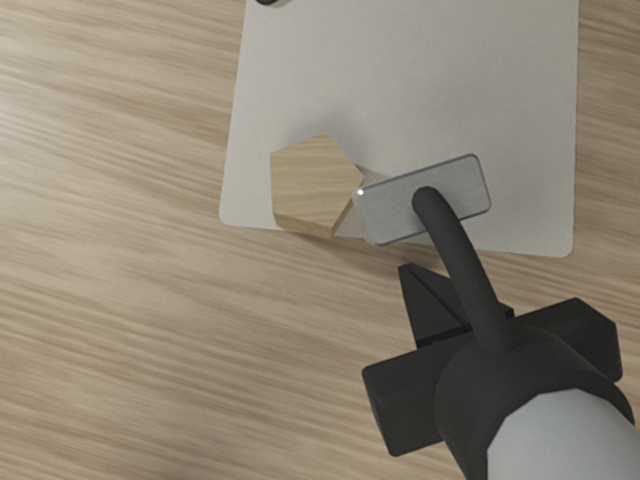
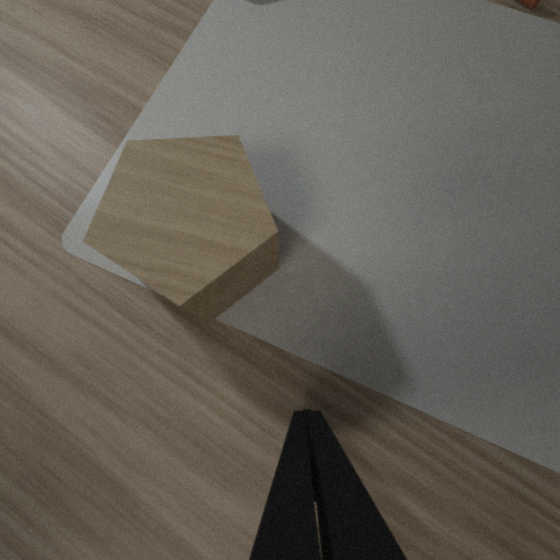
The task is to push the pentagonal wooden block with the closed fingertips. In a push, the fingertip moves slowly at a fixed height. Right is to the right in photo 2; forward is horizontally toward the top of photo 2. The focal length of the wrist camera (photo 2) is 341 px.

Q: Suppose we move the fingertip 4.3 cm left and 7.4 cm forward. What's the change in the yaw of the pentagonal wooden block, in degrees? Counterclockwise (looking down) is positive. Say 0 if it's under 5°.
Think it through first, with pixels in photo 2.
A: The push goes from [306, 424] to [205, 244].
In photo 2, it goes mostly up.
The center of mass is at [196, 232]. Projected to the push's height, it's at [205, 246].
The push's line passes through the center of mass.
Pushing up, through the center of mass, slides it with almost no turn.
Answer: 0
